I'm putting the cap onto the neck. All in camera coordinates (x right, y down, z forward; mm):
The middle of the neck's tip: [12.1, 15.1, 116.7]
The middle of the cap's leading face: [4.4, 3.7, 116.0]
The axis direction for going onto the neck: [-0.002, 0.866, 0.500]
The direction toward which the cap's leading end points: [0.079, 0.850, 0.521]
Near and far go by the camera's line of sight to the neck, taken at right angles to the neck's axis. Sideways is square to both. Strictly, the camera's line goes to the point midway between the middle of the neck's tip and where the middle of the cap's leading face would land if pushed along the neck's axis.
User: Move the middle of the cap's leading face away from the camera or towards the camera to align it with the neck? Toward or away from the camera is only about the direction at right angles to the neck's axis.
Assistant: towards
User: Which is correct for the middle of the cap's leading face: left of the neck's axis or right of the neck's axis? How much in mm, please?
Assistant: left, 8.1 mm
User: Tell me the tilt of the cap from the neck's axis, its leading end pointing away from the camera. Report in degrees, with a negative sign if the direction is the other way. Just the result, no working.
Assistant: 2
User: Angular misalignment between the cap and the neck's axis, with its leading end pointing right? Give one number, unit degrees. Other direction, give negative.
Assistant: 5
